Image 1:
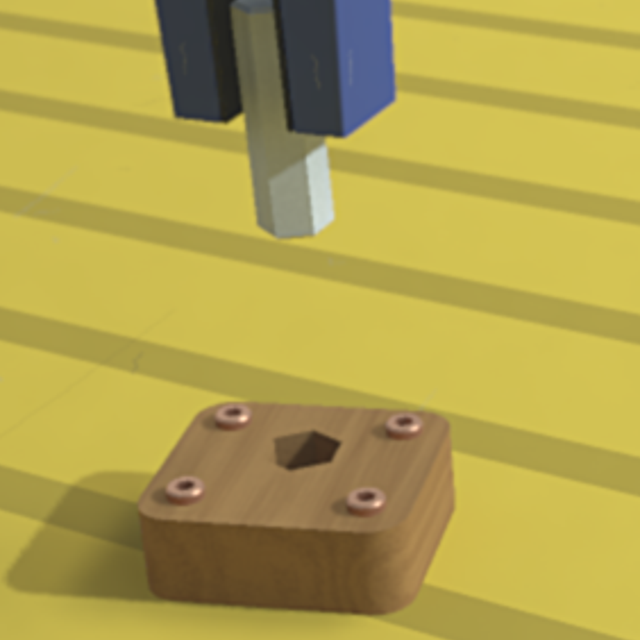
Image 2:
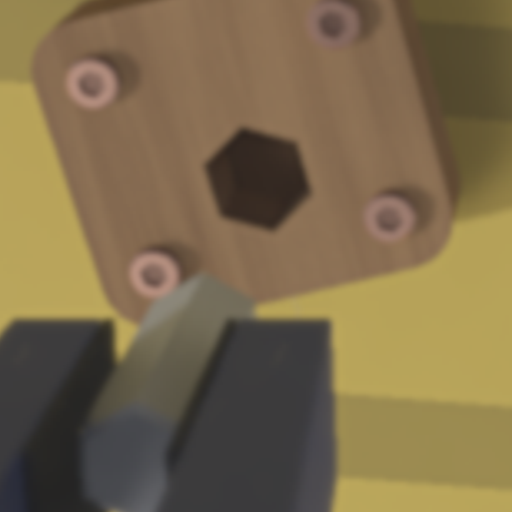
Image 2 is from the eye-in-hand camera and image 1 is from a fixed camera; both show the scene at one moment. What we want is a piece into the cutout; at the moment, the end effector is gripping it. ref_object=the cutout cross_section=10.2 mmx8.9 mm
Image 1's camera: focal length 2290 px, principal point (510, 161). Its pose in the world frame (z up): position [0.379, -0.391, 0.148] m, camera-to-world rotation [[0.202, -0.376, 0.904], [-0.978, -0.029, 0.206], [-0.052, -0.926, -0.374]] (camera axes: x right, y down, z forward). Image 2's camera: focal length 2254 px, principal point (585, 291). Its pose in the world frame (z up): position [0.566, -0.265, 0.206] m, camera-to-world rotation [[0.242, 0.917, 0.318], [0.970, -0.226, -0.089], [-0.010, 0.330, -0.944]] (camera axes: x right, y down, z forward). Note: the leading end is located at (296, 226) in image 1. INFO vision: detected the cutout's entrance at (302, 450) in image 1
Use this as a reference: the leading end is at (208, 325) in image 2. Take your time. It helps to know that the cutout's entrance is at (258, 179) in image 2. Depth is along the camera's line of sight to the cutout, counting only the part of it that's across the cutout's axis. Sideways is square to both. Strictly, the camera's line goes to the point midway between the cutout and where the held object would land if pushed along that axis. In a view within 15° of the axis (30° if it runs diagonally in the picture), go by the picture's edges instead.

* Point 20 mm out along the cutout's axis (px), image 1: (287, 302)
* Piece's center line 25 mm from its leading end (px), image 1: (273, 28)
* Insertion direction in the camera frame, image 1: [0.05, 0.93, 0.37]
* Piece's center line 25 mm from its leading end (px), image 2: (149, 446)
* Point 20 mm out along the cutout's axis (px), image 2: (222, 249)
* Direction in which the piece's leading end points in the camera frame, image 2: [0.00, -0.31, 0.95]
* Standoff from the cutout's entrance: 28.5 mm
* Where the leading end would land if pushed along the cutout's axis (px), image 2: (260, 217)
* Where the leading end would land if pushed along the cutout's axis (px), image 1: (316, 437)

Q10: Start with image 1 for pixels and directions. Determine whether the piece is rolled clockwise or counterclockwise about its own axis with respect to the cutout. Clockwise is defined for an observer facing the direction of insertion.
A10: Clockwise

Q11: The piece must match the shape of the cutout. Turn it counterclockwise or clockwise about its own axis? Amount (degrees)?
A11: Counterclockwise, 14°

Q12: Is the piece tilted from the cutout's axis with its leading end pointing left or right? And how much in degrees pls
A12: Right, 1°

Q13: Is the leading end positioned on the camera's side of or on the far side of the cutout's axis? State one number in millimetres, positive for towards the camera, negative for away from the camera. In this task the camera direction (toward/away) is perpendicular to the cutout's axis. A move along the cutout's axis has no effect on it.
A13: -3.0

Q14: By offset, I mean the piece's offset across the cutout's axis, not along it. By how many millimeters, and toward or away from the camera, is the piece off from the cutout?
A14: 3.0 mm away from the camera.
